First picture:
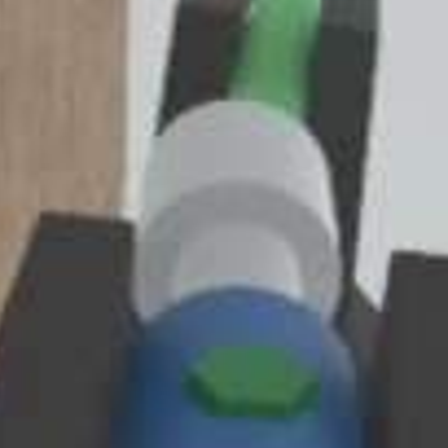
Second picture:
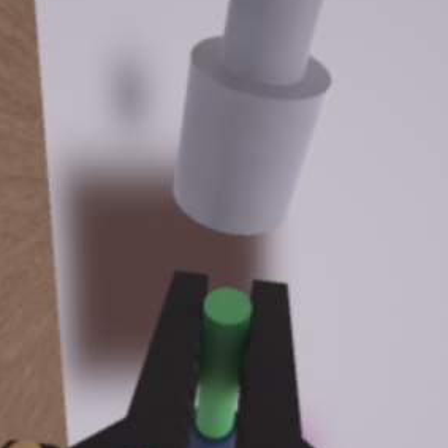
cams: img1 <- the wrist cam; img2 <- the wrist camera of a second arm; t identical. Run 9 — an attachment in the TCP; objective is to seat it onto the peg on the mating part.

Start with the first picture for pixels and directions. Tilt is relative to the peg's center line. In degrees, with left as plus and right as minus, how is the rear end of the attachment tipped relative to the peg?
-5°
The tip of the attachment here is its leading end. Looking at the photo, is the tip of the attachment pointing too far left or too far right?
It's pointing too far left.
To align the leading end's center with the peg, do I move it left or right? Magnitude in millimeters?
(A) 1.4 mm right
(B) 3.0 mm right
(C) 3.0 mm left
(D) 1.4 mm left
A
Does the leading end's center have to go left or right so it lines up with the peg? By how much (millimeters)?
Right, 1.4 mm
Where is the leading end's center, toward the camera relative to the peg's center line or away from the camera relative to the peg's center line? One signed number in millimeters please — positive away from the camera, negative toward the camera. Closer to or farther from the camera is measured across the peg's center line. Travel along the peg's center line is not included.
-2.4
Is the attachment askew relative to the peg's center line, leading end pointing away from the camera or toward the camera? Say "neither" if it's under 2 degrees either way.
Away
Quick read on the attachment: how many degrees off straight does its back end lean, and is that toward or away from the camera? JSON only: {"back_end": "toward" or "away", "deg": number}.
{"back_end": "toward", "deg": 5}
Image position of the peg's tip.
(263, 118)
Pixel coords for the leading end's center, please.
(235, 187)
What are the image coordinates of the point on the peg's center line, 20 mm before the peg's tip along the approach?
(246, 201)
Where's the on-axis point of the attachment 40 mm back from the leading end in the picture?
(237, 392)
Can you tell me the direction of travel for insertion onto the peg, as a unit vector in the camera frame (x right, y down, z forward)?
[0.09, -0.53, 0.84]
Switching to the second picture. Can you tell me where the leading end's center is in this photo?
(232, 198)
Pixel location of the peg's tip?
(227, 305)
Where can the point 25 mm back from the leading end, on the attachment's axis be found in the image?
(270, 27)
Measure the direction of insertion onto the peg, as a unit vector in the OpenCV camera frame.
[-0.05, 0.63, 0.77]
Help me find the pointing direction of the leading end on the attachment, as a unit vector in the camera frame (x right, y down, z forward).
[-0.16, 0.68, 0.72]
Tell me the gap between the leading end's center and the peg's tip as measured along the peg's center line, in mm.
22.3 mm
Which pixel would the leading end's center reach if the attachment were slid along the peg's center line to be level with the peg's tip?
(222, 294)
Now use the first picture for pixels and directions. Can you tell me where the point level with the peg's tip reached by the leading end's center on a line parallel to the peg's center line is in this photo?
(256, 95)
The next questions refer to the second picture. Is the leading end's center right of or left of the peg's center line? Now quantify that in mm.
Left, 1.1 mm
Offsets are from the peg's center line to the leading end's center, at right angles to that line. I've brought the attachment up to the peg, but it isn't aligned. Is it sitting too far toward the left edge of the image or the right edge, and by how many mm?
The left edge, 1.1 mm
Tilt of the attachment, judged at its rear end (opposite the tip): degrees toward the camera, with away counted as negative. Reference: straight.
-5°
